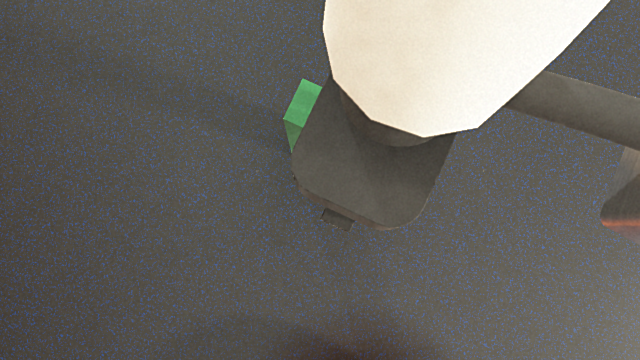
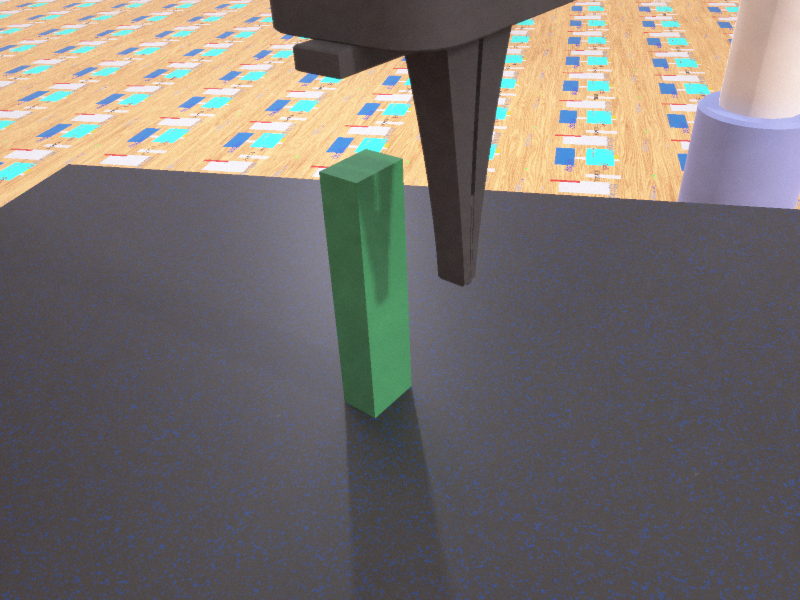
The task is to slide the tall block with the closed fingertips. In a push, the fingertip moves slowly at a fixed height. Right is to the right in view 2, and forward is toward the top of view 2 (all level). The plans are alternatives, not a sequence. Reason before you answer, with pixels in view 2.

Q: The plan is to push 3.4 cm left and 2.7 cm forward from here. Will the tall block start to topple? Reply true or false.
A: Center of mass: [370, 292]
Path: [456, 279] to [362, 244]
The push is 7.4 cm up, and the edge of the base is 0.9 cm past the center of mass.
Tipping takes table friction over about 0.1, and most tables have more.
Answer: true

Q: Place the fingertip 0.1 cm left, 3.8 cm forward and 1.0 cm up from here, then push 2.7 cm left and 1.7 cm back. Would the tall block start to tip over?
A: Center of mass: [370, 292]
Path: [446, 205] to [375, 229]
The push is 8.4 cm up, and the edge of the base is 1.5 cm past the center of mass.
Tipping takes table friction over about 0.2, and most tables have more.
Answer: Yes.
